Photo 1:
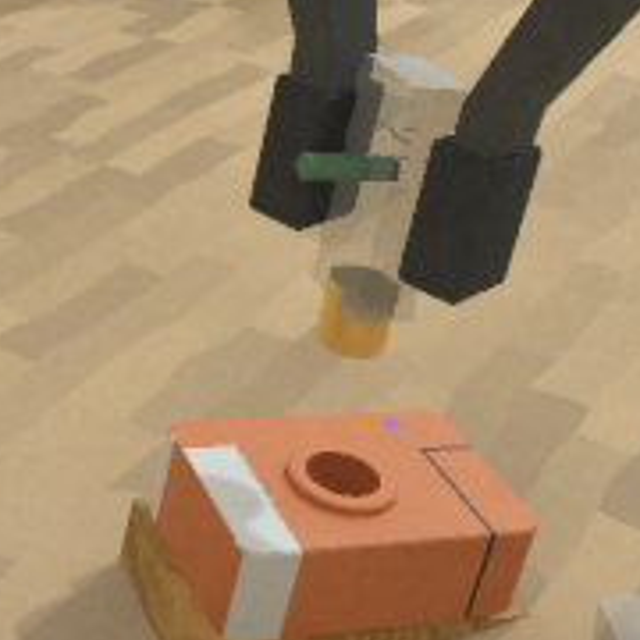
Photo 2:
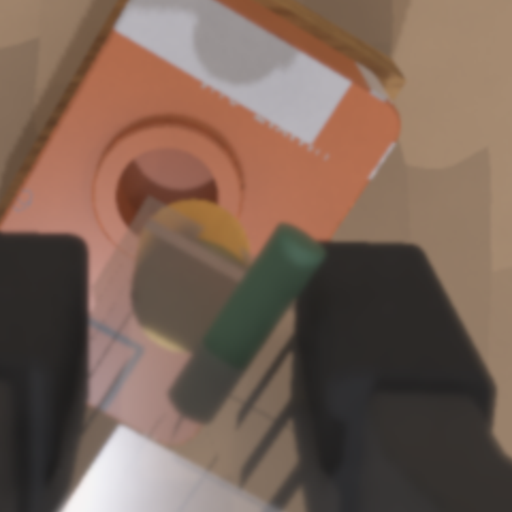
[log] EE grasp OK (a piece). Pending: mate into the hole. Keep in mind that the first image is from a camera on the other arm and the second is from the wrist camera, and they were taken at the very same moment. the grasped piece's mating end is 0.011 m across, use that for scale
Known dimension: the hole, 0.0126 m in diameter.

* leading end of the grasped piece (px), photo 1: (349, 341)
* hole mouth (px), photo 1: (343, 473)
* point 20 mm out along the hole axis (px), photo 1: (373, 366)
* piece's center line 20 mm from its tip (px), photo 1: (379, 223)
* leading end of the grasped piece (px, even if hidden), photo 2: (193, 250)
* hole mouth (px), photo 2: (166, 197)
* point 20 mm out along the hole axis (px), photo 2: (157, 263)
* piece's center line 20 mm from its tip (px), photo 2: (191, 347)
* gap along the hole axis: 23 mm
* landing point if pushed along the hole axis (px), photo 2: (198, 175)
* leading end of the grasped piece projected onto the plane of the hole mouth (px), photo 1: (314, 468)
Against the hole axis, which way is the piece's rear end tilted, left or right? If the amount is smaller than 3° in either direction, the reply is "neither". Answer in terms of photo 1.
neither
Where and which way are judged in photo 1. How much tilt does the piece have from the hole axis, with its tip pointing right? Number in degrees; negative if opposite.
1
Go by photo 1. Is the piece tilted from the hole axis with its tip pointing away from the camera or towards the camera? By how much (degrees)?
0°
